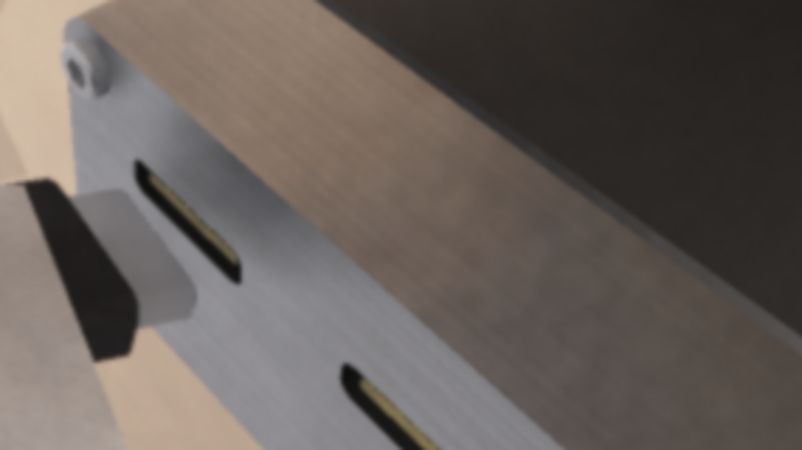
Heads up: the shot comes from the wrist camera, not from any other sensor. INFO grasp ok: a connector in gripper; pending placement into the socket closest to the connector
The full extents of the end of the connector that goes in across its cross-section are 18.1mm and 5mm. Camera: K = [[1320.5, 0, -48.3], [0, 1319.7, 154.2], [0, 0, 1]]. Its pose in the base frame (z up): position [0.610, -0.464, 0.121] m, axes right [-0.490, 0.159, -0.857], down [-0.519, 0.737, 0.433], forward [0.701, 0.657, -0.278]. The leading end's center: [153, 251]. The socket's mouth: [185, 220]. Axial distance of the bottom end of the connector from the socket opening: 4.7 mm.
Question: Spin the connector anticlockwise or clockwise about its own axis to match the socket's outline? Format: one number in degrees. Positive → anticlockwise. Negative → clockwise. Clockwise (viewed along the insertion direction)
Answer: -4
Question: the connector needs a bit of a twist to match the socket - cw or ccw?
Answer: cw
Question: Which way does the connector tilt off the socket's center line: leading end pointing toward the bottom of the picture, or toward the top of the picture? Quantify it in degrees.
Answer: 17 deg down
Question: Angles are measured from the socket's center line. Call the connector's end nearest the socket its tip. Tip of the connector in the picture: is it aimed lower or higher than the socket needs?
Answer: lower
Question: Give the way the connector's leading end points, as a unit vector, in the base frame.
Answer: [-0.16, 0.27, -0.95]
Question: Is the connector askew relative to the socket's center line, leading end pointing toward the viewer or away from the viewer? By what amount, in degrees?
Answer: 7 deg away
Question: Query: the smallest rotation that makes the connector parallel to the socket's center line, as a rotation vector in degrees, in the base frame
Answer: [-16, -9, 0]
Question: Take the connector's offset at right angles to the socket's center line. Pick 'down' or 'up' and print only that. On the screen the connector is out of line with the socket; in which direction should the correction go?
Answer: up
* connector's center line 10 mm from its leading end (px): [65, 266]
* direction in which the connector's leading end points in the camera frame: [0.93, -0.13, 0.33]
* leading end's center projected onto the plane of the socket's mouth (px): [190, 230]
